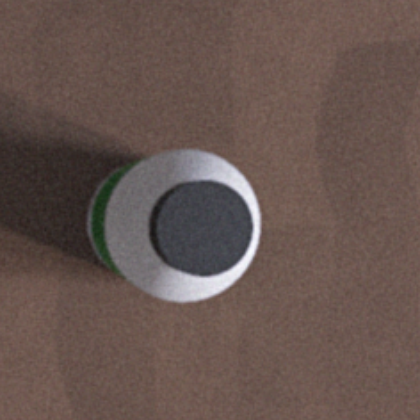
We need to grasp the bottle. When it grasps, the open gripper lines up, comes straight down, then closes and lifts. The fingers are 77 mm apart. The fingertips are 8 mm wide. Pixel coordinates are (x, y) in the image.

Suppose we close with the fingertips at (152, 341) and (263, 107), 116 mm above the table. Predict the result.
It's held firmly, and lifts cleanly.
